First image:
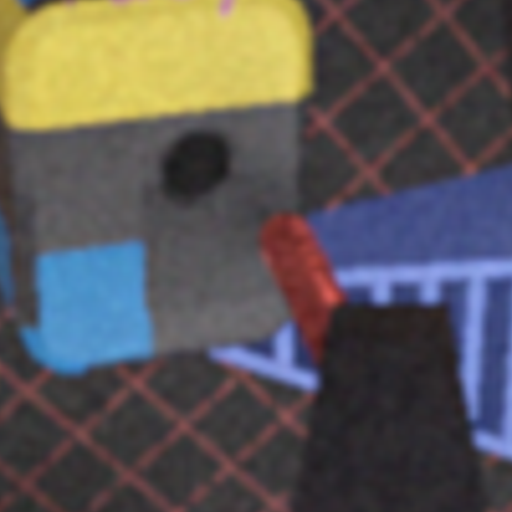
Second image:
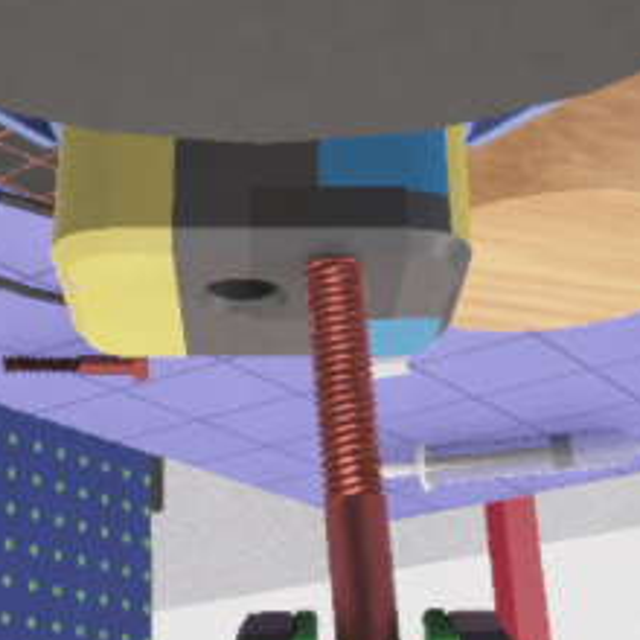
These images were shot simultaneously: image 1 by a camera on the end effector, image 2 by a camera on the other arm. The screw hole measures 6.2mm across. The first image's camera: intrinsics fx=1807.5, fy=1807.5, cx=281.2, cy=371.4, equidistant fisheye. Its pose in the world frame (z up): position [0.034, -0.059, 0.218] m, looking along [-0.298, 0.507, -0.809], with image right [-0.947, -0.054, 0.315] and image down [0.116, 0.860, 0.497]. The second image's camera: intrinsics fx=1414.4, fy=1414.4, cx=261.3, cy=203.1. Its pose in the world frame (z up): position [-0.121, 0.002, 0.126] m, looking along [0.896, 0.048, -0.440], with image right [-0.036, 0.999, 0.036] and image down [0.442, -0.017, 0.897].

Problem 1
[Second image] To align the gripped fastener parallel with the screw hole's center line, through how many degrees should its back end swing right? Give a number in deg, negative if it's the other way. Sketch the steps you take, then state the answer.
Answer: Tip at (332, 265)
20 mm back along its center line: (356, 513)
If it were straight, that would be at (338, 509)
The difference has a component of 18.1 px right
At about 13.23 px/mm, that's 18.1 / 13.23 = 1.4 mm
Its back end leans asin(1.4 / 20) = 4° that way, so its tip points left
=> -4

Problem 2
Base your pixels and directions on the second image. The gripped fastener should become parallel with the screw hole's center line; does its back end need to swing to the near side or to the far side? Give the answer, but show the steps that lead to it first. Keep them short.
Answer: If it were straight, the gripped fastener would be seen about 66° from end-on
It's seen about 71° from end-on
Its back end leans 71 - 66 = 5° to the far side, so its tip points to the near side
=> near side

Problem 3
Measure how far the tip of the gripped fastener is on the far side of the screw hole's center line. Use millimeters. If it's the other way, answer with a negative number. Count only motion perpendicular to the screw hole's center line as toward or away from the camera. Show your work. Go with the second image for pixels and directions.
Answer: The second image: tip at (332, 265), screw hole at (242, 296)
The first image: tip at (284, 236), screw hole at (201, 168)
Let g be the gap along the axis, d the offset away from the second image's camera, and s the offset to the right in the second image
s ≈ 7.6 mm
In the second image it looks -2.6 mm out along the axis: 0.92 g + 0.38 d - 0.01 s = -2.6
In the first image it looks 2.3 mm across the axis (right is positive): -0.85 d - 0.53 s = 2.3
Solving: g = 0.3 mm, d = -7.4 mm
=> -7.4

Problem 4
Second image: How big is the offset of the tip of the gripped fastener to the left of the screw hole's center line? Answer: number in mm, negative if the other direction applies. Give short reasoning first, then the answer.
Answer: Tip at (332, 265), screw hole at (242, 296)
Gap along the axis ≈ 0.4 mm
Pushed straight in, it lands at (332, 260)
Its miss has a component of 90.7 px right
Scale that way ≈ 11.92 px/mm
Offset = 90.7 / 11.92 = 7.6 mm
=> -7.6
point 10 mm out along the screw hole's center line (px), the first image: (235, 212)
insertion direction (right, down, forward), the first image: [-0.32, -0.47, 0.83]
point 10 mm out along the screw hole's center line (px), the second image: (241, 408)
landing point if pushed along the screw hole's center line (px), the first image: (283, 234)

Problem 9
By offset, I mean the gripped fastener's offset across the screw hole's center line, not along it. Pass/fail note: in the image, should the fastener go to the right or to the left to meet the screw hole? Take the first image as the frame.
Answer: To the left

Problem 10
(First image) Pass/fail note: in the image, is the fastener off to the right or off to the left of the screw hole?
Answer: Off to the right
